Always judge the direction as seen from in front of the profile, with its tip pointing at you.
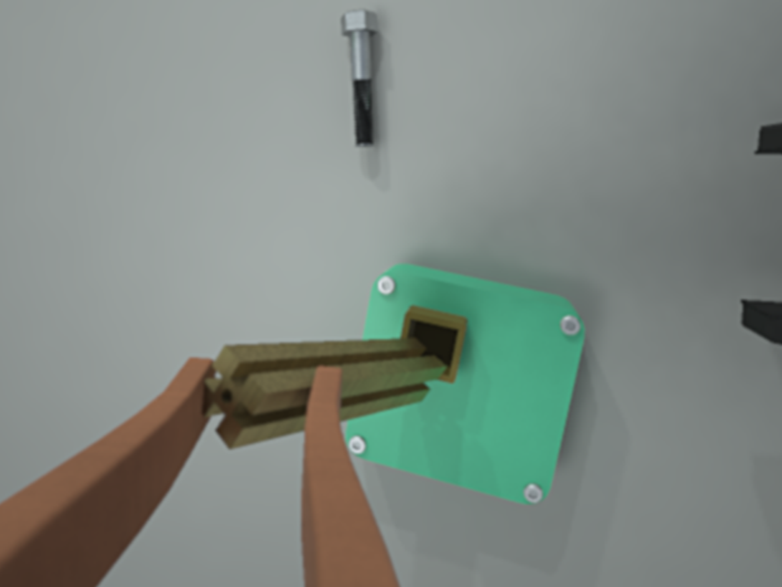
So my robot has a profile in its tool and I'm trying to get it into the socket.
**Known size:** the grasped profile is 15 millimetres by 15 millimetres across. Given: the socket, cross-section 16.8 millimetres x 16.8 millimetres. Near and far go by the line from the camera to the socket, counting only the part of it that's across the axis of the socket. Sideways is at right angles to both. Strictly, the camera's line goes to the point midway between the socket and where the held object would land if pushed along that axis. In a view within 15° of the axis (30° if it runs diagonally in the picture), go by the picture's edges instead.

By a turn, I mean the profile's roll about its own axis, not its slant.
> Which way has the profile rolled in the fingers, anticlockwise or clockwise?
anticlockwise

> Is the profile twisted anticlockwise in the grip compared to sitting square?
yes
